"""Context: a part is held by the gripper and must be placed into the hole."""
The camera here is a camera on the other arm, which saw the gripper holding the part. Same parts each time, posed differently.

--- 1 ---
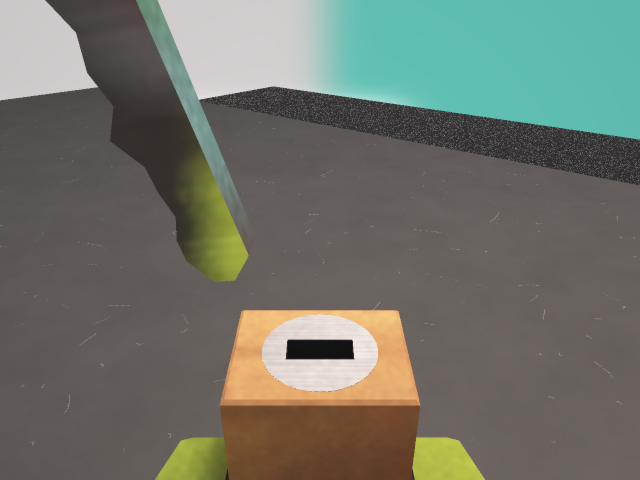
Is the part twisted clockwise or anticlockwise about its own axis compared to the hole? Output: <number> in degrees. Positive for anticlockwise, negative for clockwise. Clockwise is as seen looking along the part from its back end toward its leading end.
-7
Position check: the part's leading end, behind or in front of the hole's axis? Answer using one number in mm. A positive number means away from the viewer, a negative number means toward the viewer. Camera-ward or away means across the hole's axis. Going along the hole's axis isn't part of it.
-1
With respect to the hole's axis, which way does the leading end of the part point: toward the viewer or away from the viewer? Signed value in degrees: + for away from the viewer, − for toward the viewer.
14

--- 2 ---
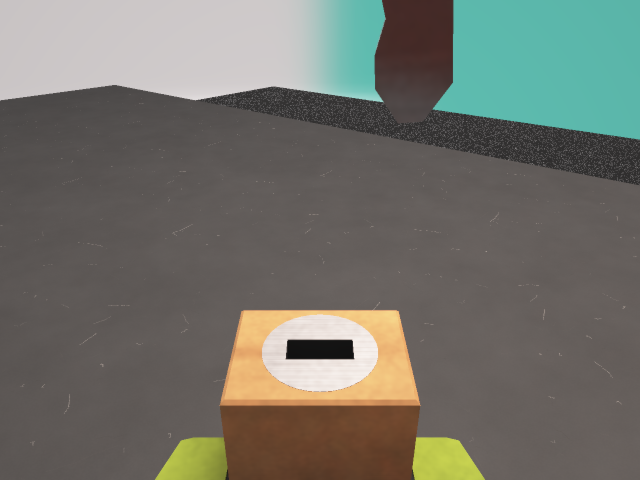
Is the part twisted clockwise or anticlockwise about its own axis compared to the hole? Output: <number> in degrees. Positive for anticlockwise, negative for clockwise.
-10
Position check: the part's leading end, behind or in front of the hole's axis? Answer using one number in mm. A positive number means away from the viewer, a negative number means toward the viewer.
0
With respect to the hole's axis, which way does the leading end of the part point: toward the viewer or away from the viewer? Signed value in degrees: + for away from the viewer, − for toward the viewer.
10

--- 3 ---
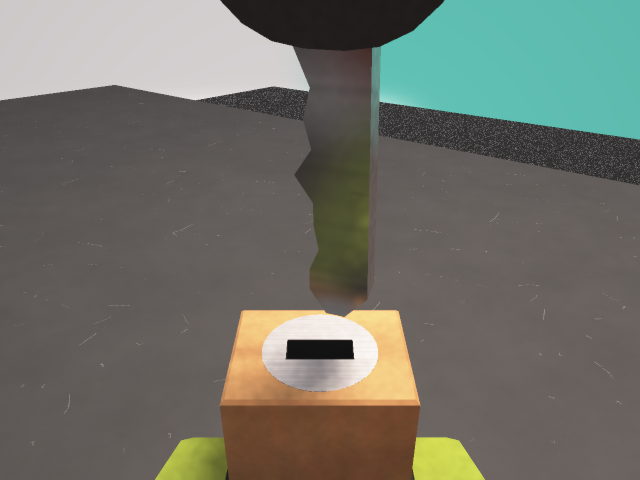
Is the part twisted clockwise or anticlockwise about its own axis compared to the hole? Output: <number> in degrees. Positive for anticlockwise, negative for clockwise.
-19
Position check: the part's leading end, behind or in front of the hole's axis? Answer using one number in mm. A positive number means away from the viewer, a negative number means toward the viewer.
0
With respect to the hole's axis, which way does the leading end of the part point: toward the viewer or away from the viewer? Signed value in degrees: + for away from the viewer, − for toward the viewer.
9

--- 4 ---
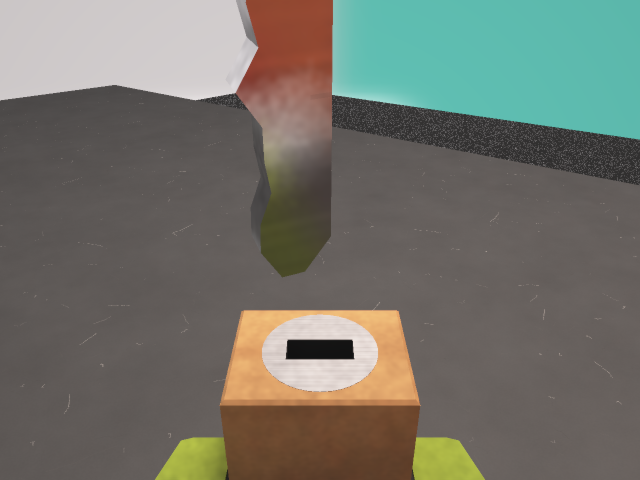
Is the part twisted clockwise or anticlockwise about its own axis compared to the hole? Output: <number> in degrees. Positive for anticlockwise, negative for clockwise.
22
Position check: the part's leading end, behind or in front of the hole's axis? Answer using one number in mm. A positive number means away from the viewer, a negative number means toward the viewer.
-6
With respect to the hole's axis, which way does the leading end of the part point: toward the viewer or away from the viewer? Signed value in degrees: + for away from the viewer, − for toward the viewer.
8

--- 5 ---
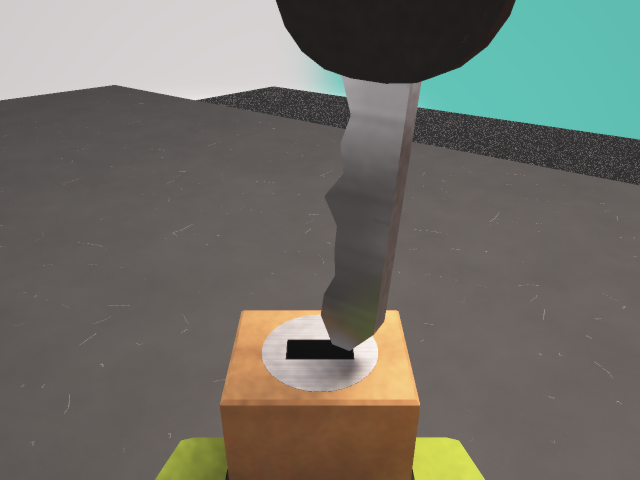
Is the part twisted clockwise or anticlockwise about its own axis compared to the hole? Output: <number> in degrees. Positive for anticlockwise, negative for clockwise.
-29
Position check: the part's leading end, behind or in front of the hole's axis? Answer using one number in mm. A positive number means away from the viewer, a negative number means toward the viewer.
-1
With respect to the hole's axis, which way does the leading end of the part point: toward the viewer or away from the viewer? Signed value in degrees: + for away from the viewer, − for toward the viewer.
-2

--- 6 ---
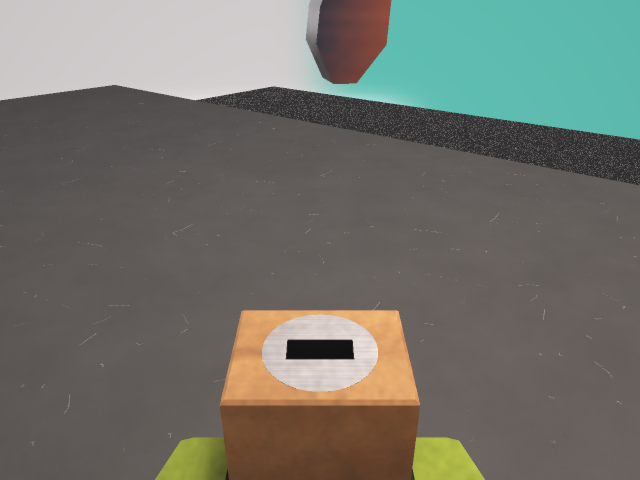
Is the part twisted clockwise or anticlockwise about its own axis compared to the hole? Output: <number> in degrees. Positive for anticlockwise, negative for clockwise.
18
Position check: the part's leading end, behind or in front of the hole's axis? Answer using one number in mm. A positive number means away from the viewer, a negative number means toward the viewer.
0
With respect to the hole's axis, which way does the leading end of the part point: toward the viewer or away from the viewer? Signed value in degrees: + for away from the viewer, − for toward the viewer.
0

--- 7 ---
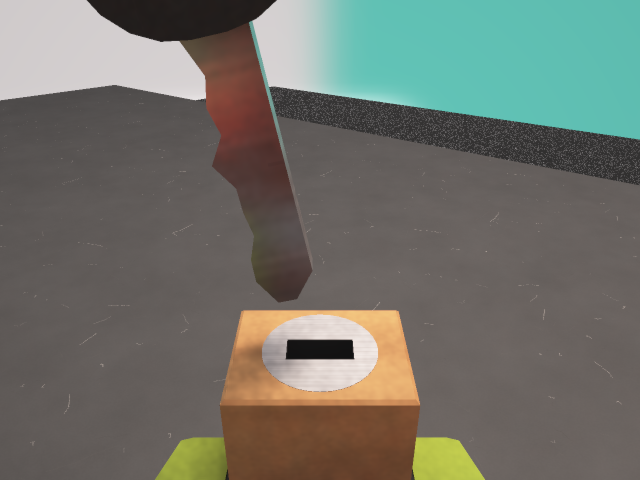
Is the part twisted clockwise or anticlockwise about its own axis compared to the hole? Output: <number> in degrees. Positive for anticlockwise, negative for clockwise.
1
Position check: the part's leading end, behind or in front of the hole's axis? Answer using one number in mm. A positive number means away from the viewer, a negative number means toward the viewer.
2
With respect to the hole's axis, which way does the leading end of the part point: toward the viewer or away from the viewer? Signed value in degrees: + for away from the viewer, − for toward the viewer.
-1
